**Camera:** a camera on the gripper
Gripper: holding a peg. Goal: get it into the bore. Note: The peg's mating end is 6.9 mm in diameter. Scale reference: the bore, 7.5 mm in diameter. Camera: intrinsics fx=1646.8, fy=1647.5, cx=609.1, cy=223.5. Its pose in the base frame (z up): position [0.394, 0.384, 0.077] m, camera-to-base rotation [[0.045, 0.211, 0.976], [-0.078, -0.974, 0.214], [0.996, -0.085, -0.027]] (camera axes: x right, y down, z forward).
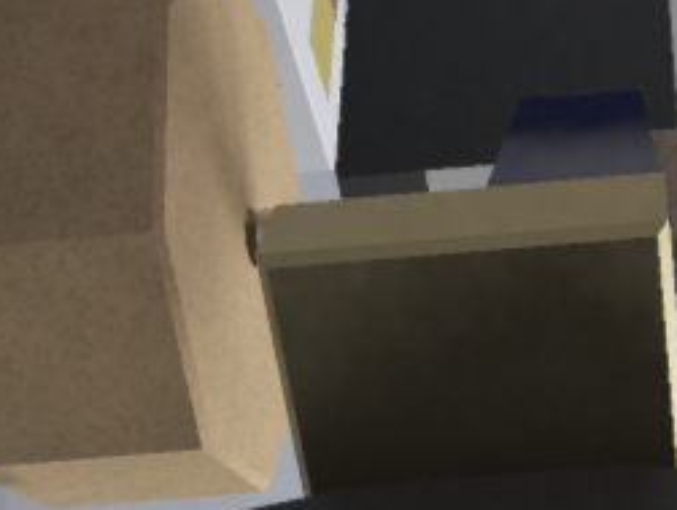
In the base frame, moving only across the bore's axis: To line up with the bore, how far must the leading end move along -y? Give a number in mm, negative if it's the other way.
-0.1

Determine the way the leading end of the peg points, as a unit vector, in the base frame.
[0.00, 0.00, -1.00]

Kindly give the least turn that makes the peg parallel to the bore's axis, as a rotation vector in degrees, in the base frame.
[0, 0, 0]

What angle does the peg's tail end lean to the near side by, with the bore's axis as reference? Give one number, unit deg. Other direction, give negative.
0
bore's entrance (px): x=252, y=236
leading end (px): x=253, y=237
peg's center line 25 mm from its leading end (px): x=453, y=220
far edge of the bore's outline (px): x=259, y=235
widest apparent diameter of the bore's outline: 60 px
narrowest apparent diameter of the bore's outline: 15 px
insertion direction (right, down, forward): [-1.00, 0.09, 0.03]
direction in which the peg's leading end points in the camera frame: [-1.00, 0.08, 0.03]

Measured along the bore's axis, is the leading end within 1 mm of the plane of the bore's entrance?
yes
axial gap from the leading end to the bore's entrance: 0.2 mm
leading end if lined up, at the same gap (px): x=253, y=236
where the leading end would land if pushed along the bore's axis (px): x=252, y=237
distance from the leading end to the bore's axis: 0.1 mm
